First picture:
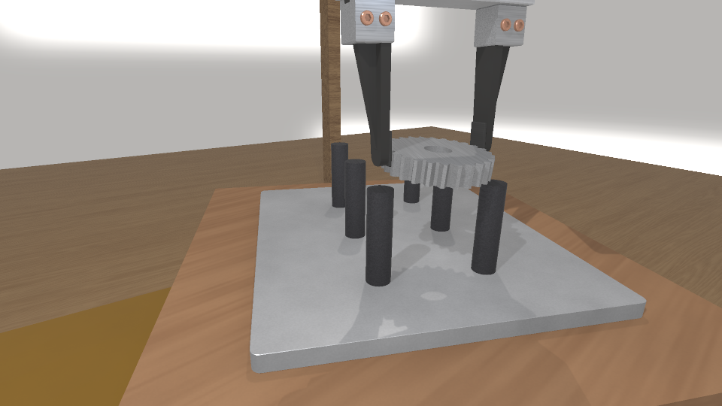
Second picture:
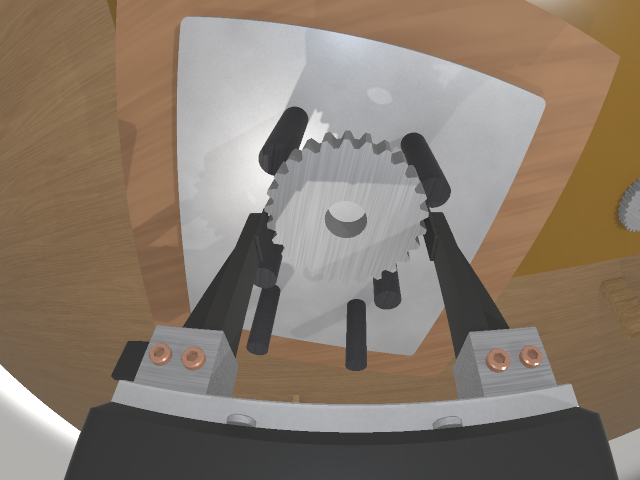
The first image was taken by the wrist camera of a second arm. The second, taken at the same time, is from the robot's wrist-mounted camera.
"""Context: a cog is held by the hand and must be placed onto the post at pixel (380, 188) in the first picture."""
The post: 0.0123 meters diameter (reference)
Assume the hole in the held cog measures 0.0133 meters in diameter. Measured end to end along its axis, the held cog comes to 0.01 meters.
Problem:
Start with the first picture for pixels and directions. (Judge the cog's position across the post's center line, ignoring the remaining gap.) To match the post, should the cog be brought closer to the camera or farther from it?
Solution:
Closer

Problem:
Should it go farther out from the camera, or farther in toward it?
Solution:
Farther in toward the camera, 19 mm.

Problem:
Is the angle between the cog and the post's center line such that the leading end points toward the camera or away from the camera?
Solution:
Away

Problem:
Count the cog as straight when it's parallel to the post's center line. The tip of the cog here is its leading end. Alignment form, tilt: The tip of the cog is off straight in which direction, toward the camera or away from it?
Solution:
The tip is off straight by 2.7° away from the camera.

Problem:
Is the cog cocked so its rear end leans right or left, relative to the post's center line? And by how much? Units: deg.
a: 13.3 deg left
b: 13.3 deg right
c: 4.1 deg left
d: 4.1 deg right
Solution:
d

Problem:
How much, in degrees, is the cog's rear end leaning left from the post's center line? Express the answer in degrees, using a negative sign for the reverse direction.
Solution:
-4.1

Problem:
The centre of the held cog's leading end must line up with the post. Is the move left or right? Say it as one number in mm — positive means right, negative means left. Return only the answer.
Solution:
-25

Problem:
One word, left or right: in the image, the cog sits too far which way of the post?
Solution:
right
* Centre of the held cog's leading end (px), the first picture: (434, 170)
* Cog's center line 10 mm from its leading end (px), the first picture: (437, 150)
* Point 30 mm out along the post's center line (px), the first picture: (382, 121)
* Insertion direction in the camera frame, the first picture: [-0.01, 0.95, 0.32]
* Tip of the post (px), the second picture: (434, 193)
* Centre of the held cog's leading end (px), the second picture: (347, 205)
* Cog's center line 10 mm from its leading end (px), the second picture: (345, 219)
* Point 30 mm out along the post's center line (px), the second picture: (454, 245)
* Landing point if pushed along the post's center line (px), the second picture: (347, 197)
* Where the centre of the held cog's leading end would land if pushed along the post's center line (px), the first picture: (434, 180)

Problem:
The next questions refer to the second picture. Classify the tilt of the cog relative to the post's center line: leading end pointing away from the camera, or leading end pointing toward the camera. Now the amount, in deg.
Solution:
Away, 4.8 deg

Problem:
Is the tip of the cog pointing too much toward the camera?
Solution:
No
